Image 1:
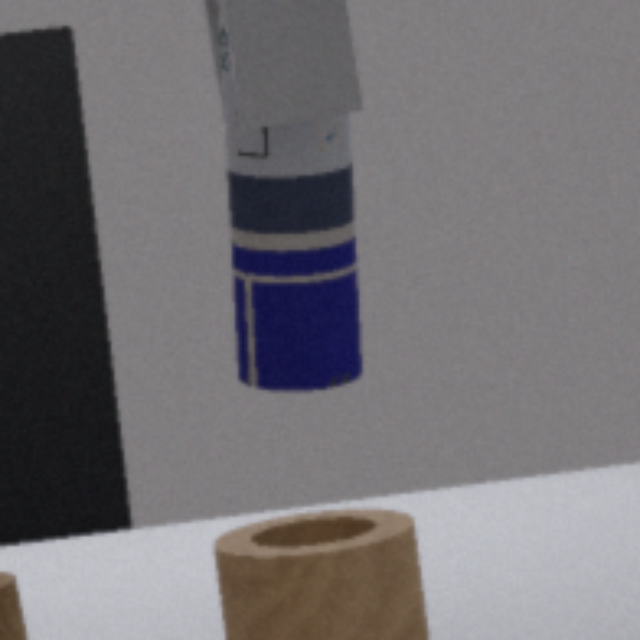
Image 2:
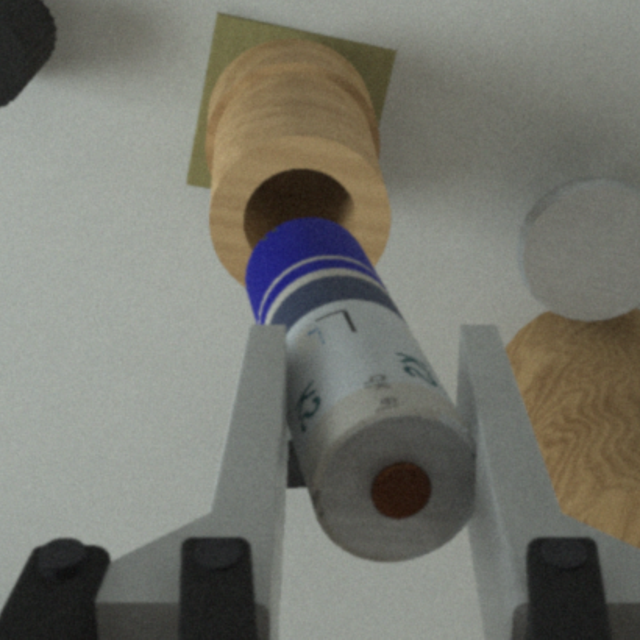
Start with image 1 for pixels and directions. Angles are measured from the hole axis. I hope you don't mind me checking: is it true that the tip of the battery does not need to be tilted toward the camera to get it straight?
No

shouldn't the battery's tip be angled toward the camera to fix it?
yes

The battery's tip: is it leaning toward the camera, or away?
away

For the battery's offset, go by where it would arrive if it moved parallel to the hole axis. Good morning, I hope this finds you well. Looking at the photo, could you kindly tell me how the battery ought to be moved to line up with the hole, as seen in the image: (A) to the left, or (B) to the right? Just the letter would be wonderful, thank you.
A

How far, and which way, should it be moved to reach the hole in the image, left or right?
1.1 mm left

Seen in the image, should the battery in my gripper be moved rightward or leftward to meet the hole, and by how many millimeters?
Leftward, 1.1 mm

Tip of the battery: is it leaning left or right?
Left.

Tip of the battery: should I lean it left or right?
Right.
